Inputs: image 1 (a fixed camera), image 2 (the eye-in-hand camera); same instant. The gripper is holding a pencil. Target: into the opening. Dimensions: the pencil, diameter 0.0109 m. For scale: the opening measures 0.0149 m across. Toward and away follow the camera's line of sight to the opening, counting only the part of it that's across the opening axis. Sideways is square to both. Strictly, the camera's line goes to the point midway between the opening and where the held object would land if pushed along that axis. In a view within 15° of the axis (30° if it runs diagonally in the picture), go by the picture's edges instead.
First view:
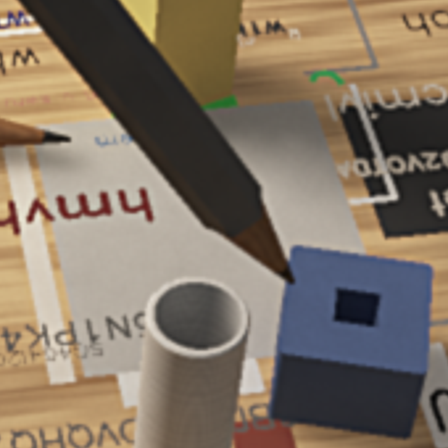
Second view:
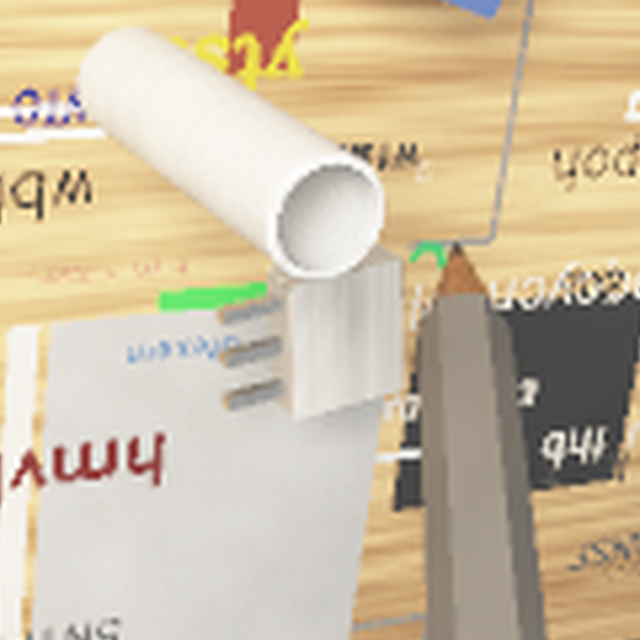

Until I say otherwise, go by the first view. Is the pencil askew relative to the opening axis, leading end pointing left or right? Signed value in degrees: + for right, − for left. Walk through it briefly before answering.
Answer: Leading end at (292, 282)
50 mm back along its center line: (167, 123)
If it were straight, that would be at (330, 58)
The difference has a component of 151.9 px left
At about 6.87 px/mm, that's 151.9 / 6.87 = 22.1 mm
Its back end leans asin(22.1 / 50) = 26° that way, so its leading end points right
Answer: 26
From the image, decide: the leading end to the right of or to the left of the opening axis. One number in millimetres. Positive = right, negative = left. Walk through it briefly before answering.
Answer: Leading end at (292, 282), opening at (198, 315)
Gap along the axis ≈ 8.1 mm
Pushed straight in, it lands at (287, 313)
Its miss has a component of 87.6 px right
Scale that way ≈ 6.05 px/mm
Offset = 87.6 / 6.05 = 14.5 mm
Answer: 14.5
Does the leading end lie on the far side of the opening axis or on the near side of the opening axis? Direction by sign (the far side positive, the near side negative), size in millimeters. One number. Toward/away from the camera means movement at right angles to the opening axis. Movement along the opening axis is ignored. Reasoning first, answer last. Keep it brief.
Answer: The first view: leading end at (292, 282), opening at (198, 315)
The second view: leading end at (456, 246), opening at (328, 218)
Let g be the gap along the axis, d the offset away from the first view's camera, and s the offset to the right in the first view
s ≈ 14.5 mm
In the first view it looks 7.4 mm out along the axis: 0.65 g + 0.76 d - 0.02 s = 7.4
In the second view it looks -6.6 mm across the axis (down is positive): -0.97 d - 0.24 s = -6.6
Solving: g = 8.1 mm, d = 3.2 mm
Answer: 3.2
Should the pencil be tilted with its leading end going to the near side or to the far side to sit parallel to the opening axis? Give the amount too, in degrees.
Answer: Near side, 15°
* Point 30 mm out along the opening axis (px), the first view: (213, 191)
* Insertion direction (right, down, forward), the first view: [-0.02, 0.69, 0.72]
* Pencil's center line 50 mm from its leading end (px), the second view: (471, 433)
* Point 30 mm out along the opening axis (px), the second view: (451, 305)
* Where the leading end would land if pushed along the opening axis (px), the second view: (424, 224)
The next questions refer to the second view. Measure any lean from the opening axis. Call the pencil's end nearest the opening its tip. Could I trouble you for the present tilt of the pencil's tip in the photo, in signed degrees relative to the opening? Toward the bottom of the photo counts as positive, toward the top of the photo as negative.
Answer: -19°
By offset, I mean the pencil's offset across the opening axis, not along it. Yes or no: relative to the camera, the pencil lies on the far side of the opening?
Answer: Yes
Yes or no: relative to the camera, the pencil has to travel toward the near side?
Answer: Yes
